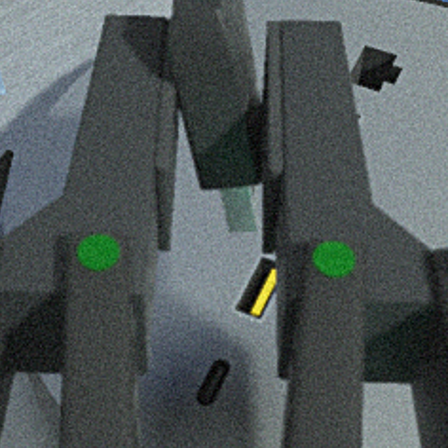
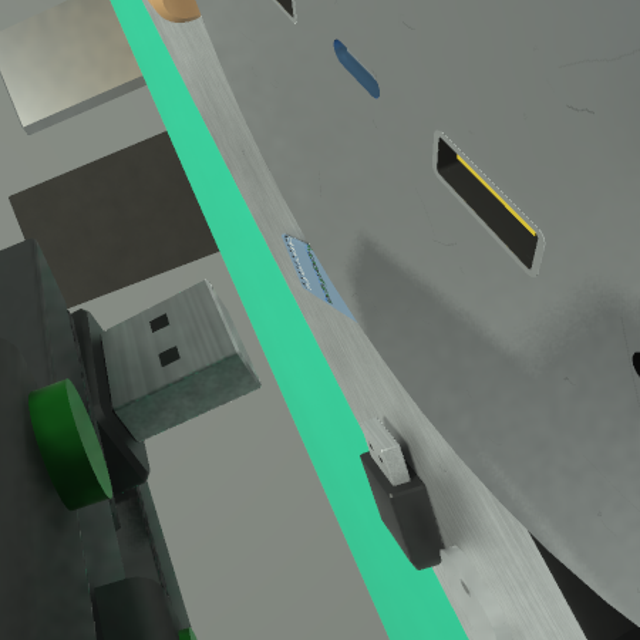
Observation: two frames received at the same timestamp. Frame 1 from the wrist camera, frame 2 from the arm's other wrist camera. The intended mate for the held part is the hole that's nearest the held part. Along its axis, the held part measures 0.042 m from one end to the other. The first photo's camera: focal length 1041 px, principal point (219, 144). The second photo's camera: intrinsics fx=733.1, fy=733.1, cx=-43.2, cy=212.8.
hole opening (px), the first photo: (261, 287)
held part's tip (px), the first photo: (244, 204)
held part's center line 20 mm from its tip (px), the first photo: (224, 108)
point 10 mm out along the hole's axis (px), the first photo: (264, 252)
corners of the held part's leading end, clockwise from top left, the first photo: (230, 177), (258, 175), (258, 231), (229, 234)
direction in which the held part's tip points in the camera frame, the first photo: [0.16, 0.72, 0.68]
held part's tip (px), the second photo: (233, 328)
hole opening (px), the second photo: (483, 200)
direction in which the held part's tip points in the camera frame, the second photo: [0.81, -0.50, -0.31]
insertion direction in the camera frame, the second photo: [0.91, -0.38, -0.19]
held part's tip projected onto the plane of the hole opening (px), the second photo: (489, 237)
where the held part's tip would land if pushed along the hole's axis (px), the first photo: (239, 286)
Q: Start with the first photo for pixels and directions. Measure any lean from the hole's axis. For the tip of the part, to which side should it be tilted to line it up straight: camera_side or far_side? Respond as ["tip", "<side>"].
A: ["tip", "far_side"]
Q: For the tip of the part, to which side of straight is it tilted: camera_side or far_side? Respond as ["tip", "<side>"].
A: ["tip", "camera_side"]
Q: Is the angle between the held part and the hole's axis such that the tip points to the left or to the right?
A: right
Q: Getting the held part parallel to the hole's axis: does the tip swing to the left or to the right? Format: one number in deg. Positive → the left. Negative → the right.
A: 11
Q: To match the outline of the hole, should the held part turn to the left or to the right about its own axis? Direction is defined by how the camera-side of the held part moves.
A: left
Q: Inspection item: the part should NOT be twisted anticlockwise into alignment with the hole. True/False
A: True
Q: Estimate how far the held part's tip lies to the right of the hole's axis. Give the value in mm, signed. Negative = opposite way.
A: -3.8
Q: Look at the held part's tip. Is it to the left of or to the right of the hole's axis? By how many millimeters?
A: 3.8 mm left
